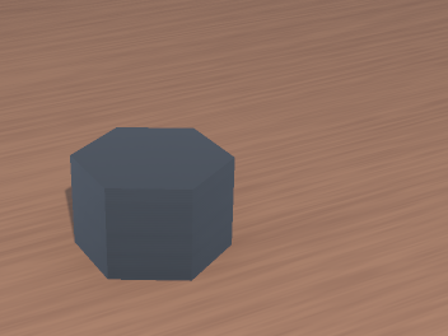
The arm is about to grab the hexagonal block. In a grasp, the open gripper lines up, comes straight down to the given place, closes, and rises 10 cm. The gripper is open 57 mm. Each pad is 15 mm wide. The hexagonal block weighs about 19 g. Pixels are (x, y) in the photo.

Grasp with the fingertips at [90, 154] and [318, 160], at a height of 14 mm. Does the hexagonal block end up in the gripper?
No
